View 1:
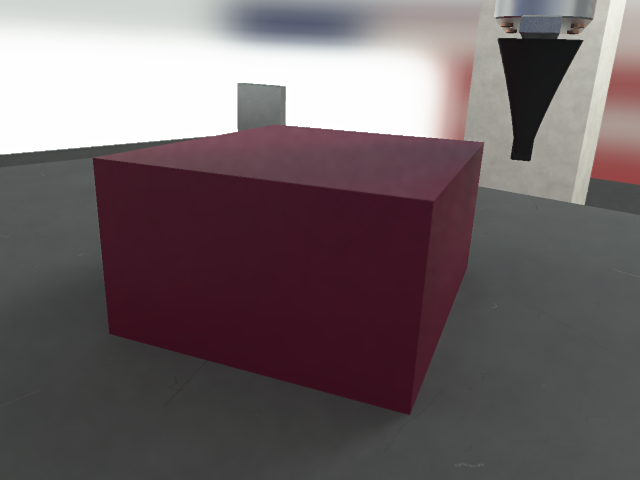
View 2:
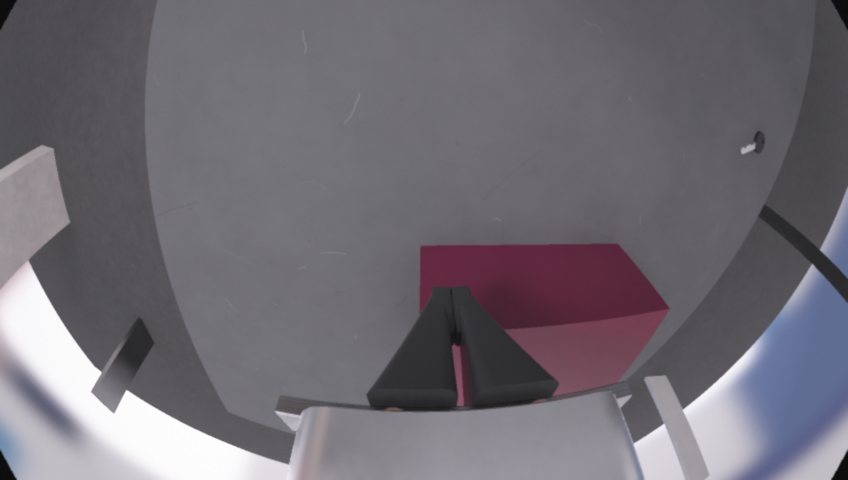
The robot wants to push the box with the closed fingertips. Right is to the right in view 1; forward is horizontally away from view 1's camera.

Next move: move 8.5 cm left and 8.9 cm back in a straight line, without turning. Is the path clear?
No.
